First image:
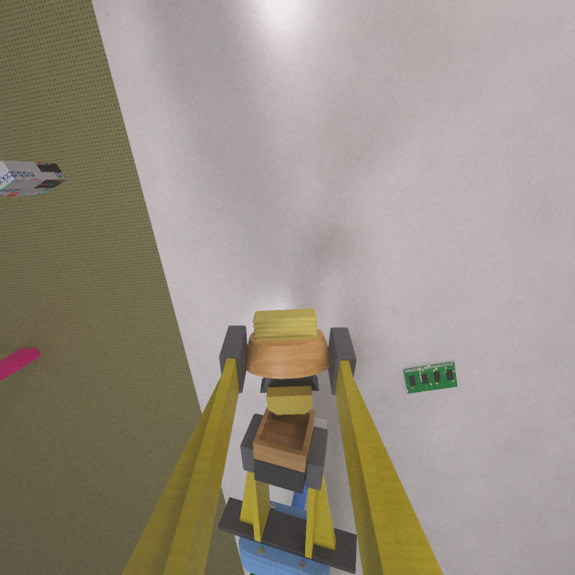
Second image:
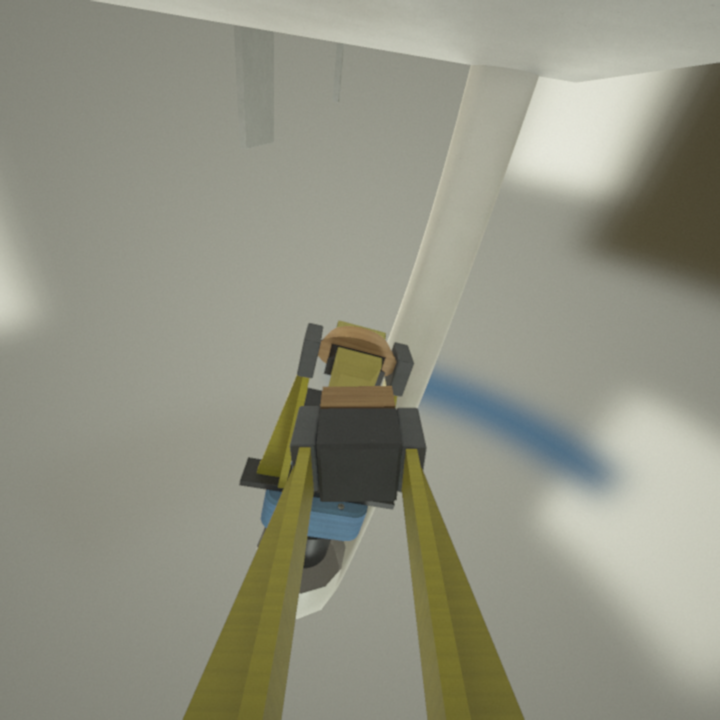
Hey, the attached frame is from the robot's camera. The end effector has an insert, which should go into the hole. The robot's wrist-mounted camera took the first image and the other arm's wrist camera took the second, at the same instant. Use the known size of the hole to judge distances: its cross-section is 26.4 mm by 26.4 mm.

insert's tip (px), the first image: (290, 403)
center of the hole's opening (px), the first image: (285, 425)
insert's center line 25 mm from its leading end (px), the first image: (288, 369)
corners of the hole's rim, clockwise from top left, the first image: (272, 404), (310, 413), (302, 450), (259, 439)
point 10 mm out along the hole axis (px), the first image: (286, 415)
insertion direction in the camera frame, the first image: [-0.03, 0.89, 0.46]
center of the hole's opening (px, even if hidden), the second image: (357, 413)
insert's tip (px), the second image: (351, 389)
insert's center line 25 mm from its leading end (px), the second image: (355, 362)
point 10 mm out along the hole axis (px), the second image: (356, 401)
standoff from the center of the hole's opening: 19 mm
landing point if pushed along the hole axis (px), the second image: (352, 412)
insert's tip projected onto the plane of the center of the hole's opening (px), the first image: (289, 425)

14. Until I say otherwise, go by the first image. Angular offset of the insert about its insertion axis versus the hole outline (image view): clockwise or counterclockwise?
counterclockwise

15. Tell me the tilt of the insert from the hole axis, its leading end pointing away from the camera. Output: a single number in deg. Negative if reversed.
-5

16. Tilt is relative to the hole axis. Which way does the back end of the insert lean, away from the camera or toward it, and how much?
Away from the camera, 5 degrees.

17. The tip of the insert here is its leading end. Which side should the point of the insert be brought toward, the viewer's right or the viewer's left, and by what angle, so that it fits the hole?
The viewer's left, 5°

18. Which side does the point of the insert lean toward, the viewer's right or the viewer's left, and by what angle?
The viewer's right, 5°

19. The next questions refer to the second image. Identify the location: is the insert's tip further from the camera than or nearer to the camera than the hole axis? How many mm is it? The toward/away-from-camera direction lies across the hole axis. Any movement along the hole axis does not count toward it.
1 mm nearer

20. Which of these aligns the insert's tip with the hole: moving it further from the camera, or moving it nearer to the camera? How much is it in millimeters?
1 mm further
